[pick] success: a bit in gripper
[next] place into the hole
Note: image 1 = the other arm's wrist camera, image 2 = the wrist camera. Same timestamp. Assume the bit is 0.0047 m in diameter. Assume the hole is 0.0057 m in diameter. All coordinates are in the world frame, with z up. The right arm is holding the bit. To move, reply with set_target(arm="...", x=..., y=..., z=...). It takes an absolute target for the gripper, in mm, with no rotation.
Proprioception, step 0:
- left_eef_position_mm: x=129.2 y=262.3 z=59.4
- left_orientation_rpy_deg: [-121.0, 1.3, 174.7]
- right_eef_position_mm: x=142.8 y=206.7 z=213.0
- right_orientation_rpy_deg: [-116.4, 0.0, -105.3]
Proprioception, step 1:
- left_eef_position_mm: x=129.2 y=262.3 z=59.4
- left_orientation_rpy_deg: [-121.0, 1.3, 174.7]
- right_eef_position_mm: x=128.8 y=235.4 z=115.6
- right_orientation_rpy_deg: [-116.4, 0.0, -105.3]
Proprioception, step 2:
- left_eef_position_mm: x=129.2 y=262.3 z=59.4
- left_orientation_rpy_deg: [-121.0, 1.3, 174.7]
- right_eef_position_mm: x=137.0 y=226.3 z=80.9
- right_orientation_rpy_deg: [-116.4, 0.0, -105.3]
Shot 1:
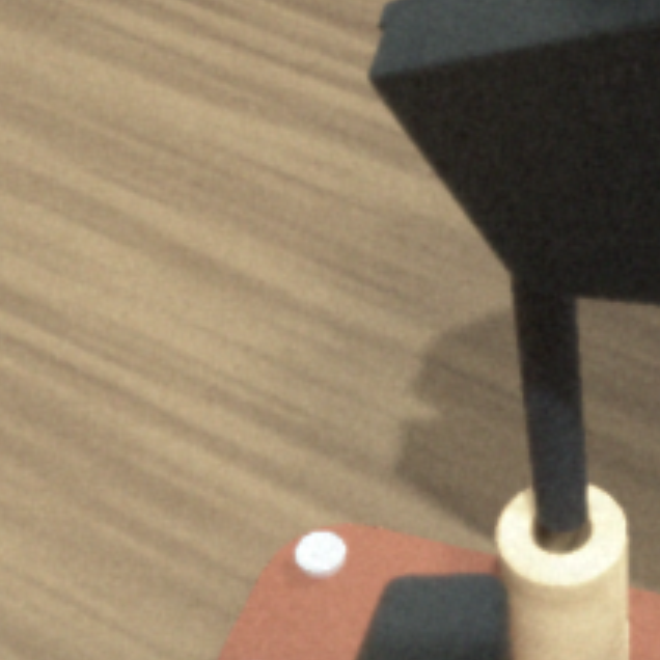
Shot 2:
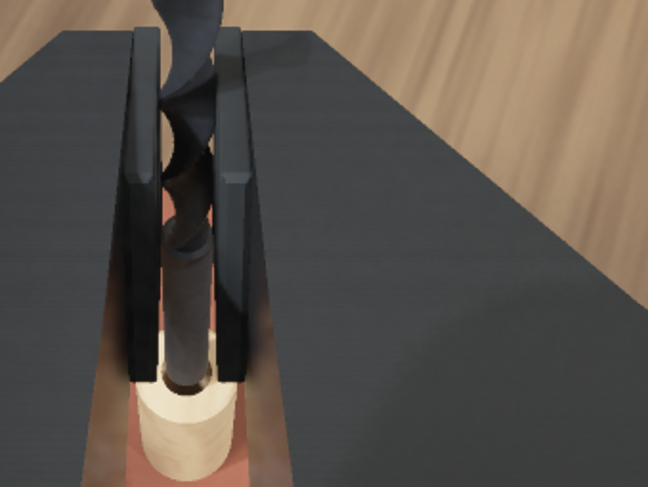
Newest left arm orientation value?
[-121.0, 1.3, 174.7]
